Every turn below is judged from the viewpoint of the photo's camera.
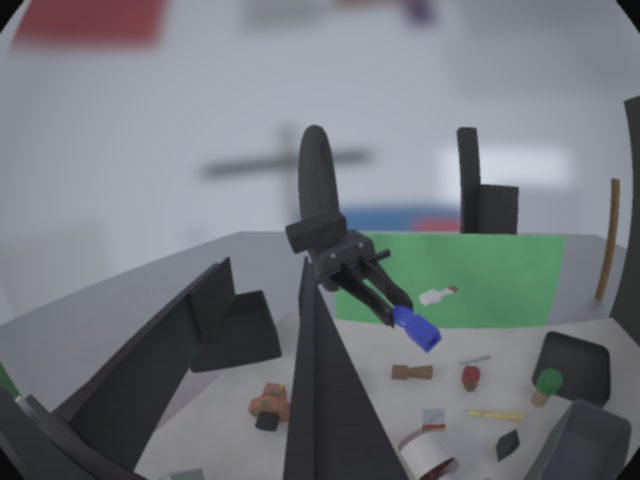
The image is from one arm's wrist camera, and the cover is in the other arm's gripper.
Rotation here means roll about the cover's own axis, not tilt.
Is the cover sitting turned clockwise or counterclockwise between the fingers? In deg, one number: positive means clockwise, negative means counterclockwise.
-19
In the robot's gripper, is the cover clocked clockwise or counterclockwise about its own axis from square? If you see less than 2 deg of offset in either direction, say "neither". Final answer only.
counterclockwise
